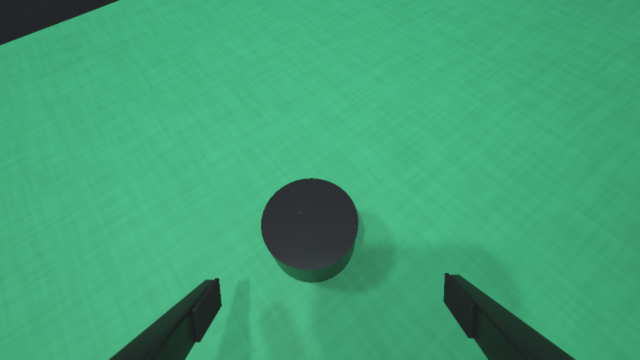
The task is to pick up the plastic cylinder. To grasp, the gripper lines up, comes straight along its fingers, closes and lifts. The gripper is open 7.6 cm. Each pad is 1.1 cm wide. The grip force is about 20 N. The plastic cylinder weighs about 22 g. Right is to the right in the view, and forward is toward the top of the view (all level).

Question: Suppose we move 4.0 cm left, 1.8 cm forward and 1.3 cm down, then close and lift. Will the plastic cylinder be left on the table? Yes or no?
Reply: Yes

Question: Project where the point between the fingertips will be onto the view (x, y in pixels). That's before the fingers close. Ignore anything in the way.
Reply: (233, 250)

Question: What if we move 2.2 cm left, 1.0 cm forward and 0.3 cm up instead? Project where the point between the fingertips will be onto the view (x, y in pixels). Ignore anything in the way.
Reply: (269, 258)

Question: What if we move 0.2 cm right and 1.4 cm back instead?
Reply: (339, 336)

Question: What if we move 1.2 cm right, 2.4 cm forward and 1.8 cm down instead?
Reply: (358, 238)

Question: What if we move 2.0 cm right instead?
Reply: (388, 289)

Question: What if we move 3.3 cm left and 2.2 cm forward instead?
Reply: (245, 228)
